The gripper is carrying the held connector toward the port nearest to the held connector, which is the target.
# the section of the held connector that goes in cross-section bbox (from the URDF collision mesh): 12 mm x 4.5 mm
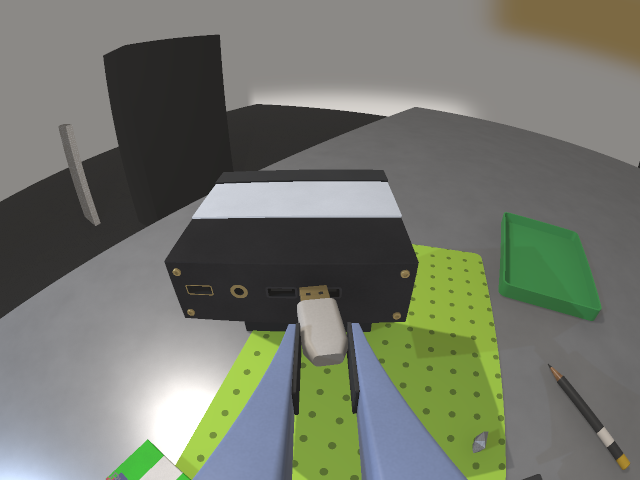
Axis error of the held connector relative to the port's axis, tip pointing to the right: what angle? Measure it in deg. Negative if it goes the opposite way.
-9

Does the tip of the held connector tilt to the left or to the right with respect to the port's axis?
Left

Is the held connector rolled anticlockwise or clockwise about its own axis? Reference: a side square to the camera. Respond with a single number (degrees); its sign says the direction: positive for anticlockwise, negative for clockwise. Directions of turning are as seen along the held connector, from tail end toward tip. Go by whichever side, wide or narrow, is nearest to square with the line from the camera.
-9

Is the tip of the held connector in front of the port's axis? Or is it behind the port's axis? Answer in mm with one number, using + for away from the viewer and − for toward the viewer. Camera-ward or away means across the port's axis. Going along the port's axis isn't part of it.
-2.6

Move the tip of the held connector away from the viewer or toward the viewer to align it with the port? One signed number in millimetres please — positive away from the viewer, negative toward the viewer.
2.6

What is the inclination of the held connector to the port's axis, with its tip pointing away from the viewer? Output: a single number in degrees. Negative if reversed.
7

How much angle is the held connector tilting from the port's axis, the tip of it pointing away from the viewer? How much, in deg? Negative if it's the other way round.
7

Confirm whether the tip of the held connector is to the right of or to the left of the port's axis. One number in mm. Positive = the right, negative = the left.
-5.6

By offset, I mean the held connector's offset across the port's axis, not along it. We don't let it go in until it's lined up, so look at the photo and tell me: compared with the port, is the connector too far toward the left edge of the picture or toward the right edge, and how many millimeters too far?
Toward the left edge, 5.6 mm

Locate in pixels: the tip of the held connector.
(313, 290)

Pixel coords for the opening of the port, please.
(325, 292)

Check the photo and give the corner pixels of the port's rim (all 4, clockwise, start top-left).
(311, 288), (339, 288), (339, 296), (312, 296)

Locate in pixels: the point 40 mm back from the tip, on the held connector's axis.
(327, 356)

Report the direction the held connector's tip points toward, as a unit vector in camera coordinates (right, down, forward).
[-0.13, -0.44, 0.89]

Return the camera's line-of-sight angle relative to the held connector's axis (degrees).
36°

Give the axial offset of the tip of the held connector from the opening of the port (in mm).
1.3 mm

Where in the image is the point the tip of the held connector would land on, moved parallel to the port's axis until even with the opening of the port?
(313, 288)
